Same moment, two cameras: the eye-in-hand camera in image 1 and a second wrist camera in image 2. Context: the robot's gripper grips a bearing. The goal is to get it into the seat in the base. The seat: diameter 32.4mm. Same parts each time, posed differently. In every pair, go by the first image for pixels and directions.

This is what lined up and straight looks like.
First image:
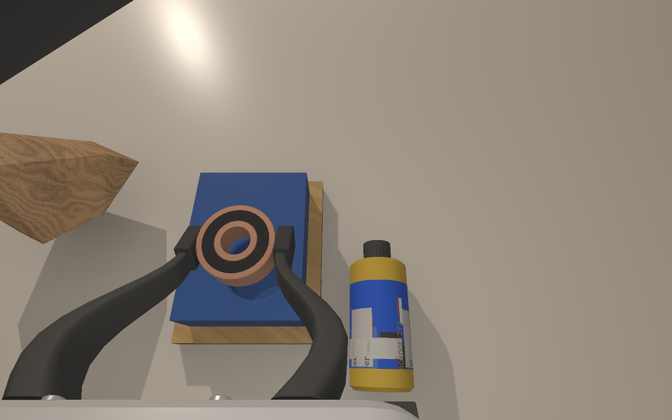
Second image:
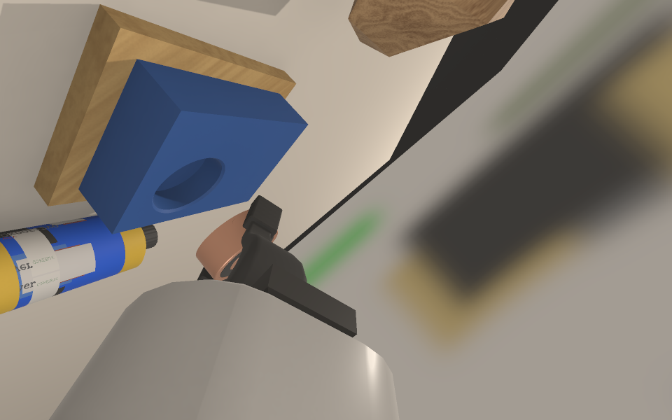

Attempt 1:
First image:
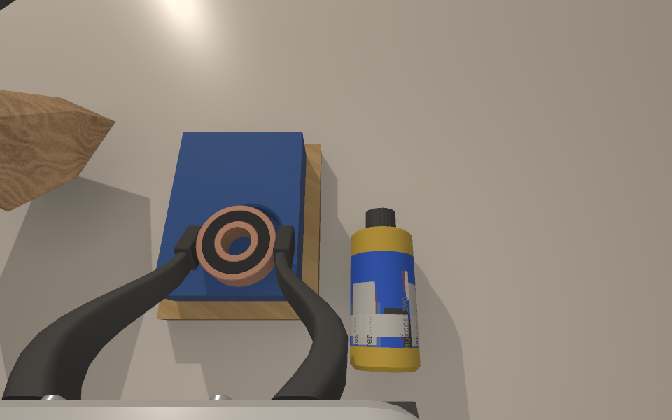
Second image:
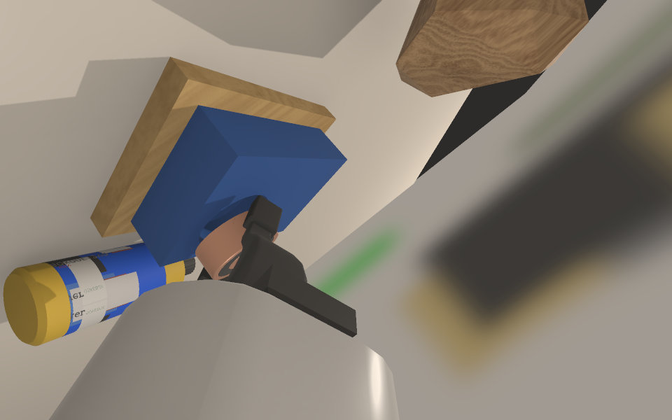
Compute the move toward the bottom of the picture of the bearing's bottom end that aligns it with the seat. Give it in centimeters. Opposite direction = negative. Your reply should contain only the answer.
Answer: -0.7

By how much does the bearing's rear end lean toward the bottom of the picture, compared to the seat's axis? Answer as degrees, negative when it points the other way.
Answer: -3
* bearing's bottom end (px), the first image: (242, 250)
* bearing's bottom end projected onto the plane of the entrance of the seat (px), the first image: (245, 253)
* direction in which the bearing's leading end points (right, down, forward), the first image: [-0.04, 0.41, 0.91]

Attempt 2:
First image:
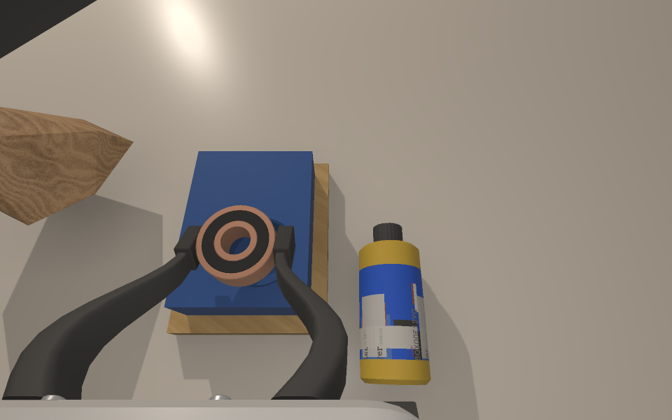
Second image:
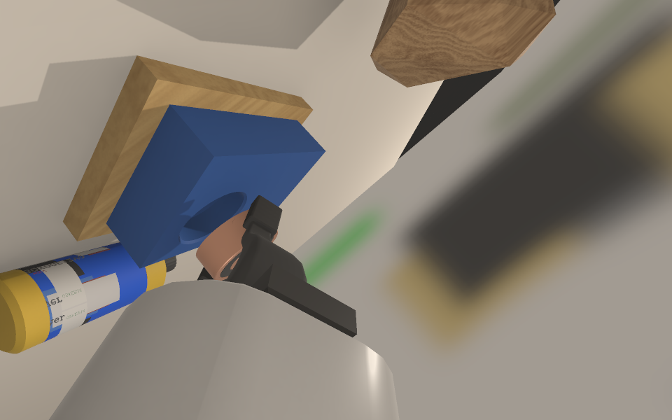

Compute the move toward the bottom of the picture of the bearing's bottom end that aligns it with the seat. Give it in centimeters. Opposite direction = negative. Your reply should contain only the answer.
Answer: -0.4

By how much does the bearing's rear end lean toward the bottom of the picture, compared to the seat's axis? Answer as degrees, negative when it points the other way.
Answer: 0
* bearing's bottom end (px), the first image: (243, 250)
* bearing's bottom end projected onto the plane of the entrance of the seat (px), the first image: (249, 258)
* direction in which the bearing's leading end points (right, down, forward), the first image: [0.00, 0.43, 0.90]
